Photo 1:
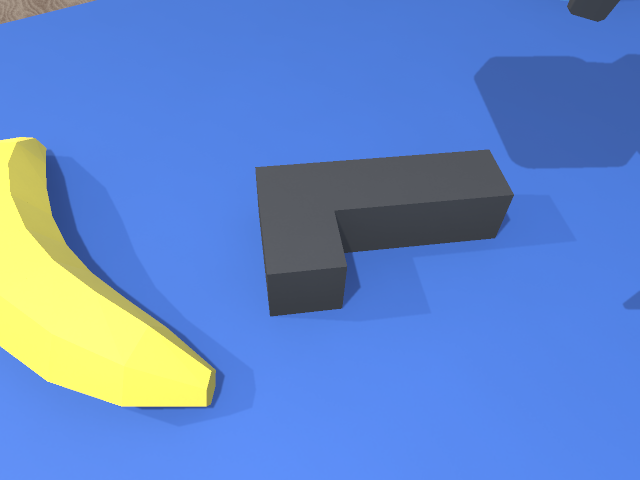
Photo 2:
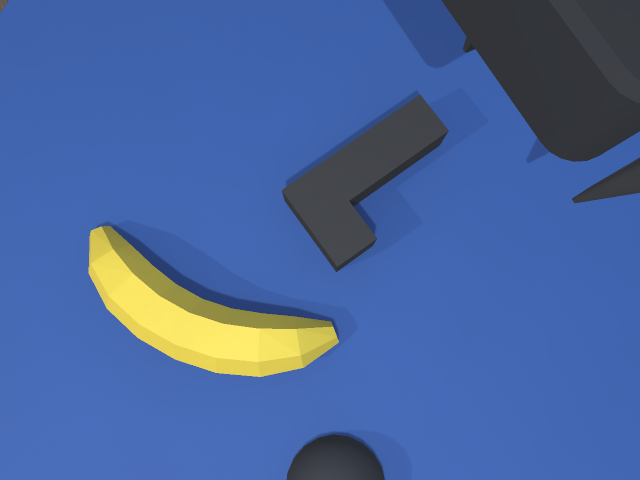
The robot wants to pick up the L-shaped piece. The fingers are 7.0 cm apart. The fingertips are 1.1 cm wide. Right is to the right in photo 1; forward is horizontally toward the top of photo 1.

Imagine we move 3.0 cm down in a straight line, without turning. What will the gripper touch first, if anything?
Nothing
